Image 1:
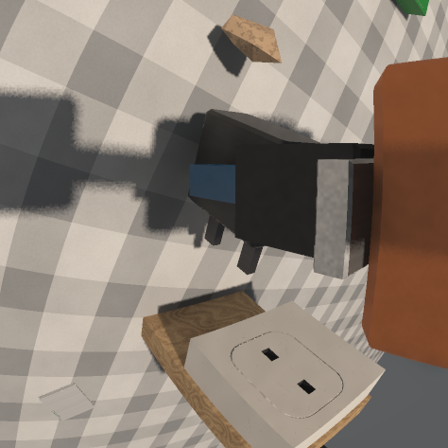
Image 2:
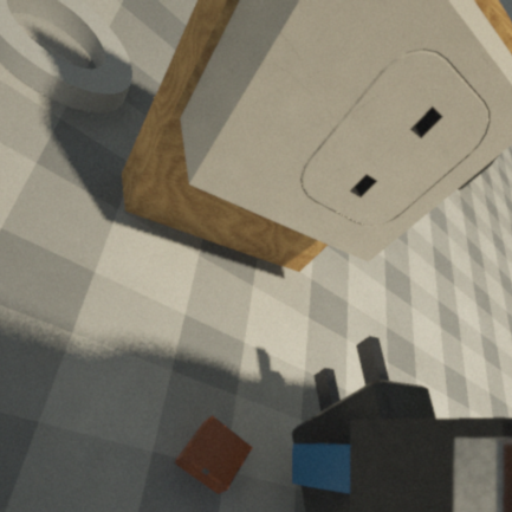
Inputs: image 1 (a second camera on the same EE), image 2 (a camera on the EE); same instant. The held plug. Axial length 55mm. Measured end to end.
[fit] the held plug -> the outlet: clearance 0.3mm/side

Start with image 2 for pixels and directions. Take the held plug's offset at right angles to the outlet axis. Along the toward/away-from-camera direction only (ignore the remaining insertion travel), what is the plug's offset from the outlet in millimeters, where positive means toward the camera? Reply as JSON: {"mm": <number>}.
{"mm": -32.4}
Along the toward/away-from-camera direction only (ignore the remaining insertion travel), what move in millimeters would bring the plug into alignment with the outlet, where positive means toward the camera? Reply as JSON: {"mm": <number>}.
{"mm": 32.4}
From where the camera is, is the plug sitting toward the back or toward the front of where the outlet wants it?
back
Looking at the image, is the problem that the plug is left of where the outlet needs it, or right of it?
It's left of it.
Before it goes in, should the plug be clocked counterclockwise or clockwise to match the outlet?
clockwise
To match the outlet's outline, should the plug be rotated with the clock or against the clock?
with
